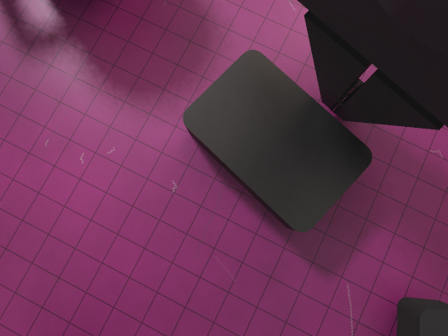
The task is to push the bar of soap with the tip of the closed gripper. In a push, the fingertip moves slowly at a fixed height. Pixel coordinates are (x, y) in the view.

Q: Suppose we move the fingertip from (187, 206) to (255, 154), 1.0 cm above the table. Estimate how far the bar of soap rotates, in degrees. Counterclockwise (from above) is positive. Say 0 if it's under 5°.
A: 0
